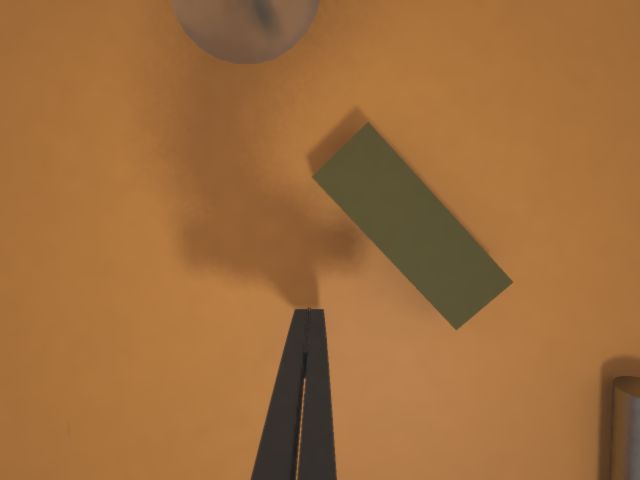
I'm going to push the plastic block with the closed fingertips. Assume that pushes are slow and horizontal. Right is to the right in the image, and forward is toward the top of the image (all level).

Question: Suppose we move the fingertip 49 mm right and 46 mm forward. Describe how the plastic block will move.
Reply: It slides along with almost no turn.
